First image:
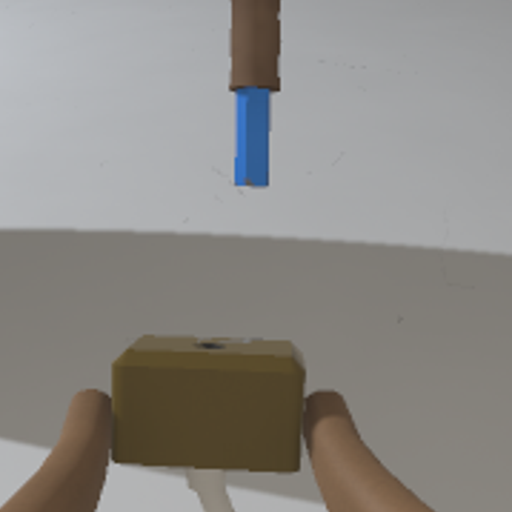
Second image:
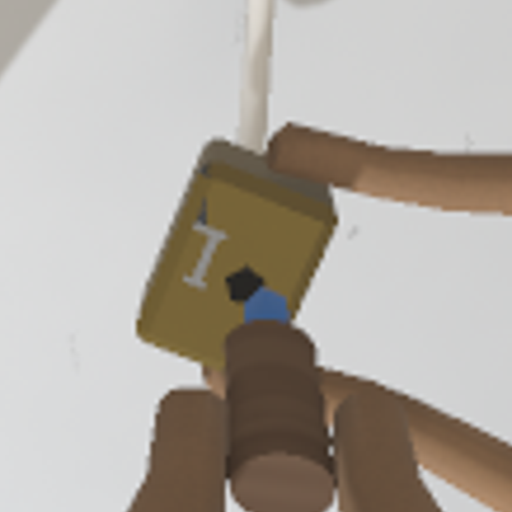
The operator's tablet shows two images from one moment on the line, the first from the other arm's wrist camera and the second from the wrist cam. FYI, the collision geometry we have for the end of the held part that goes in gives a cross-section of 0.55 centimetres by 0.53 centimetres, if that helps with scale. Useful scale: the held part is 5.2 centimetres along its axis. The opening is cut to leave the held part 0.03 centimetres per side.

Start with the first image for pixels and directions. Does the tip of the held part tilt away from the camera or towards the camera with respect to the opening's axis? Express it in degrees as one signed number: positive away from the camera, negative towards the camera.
+1

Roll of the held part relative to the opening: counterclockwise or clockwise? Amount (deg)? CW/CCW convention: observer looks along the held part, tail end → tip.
Unclear from this view: probably between 4° clockwise and 26° counterclockwise. I'd look again from closer, or from another side.
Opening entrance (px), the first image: (209, 346)
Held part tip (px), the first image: (252, 186)
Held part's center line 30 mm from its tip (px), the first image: (255, 4)
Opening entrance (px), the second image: (245, 286)
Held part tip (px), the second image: (265, 307)
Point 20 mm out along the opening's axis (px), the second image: (244, 331)
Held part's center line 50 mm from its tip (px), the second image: (282, 479)
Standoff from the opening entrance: 26 mm
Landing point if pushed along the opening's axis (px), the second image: (264, 249)
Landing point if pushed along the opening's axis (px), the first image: (247, 348)
